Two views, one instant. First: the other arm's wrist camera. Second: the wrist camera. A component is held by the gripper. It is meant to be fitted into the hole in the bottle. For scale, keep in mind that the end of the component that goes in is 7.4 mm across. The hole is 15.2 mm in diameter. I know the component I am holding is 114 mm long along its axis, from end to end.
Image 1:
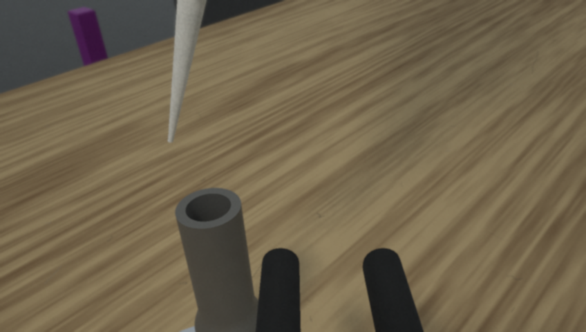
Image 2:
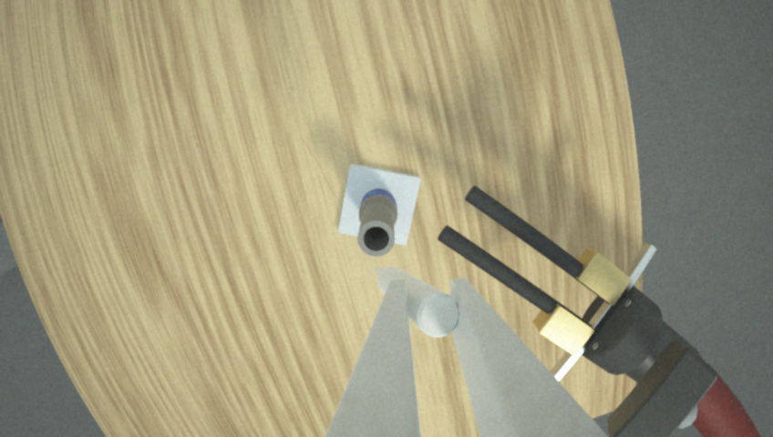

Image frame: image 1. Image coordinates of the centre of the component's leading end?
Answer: (170, 141)
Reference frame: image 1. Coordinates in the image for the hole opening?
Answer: (208, 207)
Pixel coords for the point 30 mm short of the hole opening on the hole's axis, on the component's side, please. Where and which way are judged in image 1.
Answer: (193, 127)
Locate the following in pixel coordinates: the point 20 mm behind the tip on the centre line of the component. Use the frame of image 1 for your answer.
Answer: (179, 79)
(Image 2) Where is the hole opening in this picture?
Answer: (376, 238)
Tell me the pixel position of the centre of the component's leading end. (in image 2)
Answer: (375, 268)
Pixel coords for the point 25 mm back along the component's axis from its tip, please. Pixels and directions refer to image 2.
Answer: (383, 274)
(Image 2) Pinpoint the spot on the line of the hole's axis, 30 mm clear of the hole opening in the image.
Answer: (374, 256)
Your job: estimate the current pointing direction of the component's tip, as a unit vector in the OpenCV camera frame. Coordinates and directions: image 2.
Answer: [-0.17, 0.00, 0.99]
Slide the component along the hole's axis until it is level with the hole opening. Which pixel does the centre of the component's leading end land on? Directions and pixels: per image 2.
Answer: (376, 251)
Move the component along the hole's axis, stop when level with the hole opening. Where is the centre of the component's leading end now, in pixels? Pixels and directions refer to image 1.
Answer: (187, 215)
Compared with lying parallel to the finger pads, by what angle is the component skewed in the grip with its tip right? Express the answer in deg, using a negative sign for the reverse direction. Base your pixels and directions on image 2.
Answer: -10
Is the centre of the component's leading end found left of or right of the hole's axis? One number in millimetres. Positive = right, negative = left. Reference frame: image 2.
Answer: 0.6
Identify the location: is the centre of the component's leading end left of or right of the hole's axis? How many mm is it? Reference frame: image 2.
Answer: 0.6 mm right
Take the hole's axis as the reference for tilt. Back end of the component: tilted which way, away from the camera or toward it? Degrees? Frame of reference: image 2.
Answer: Toward the camera, 16°
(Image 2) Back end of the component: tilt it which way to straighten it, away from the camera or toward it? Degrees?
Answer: Away from the camera, 16°
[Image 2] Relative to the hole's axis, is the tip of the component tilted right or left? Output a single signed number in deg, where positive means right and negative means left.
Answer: -9
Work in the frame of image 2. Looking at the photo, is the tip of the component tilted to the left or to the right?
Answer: To the left.
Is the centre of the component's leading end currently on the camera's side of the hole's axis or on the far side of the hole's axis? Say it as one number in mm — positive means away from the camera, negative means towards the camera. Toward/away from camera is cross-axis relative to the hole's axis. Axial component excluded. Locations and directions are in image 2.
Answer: 7.6
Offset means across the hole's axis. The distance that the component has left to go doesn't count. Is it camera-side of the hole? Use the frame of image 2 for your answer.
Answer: No.
